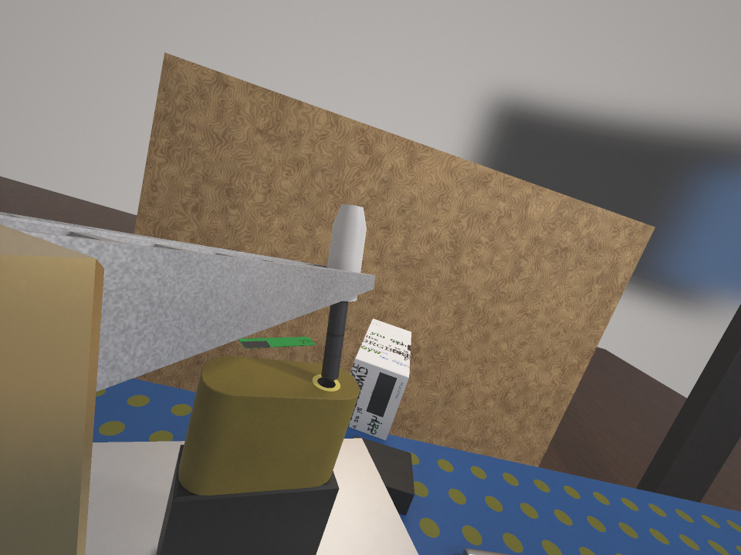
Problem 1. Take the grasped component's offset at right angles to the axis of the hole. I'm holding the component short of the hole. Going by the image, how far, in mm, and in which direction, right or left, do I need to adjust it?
1 mm, left

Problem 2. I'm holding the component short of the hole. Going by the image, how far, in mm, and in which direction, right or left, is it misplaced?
1 mm, right

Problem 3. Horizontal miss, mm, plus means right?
1 mm

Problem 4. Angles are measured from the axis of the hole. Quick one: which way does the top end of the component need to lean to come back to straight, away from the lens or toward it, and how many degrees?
Toward the lens, 7°

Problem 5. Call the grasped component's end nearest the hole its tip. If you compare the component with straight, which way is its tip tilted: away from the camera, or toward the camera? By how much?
Toward the camera, 7 degrees

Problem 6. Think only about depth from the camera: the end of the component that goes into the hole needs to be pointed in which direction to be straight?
Away from the camera

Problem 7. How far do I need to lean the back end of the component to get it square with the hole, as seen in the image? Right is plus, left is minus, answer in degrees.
10°

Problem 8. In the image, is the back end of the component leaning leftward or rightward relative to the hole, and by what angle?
Leftward, 10°
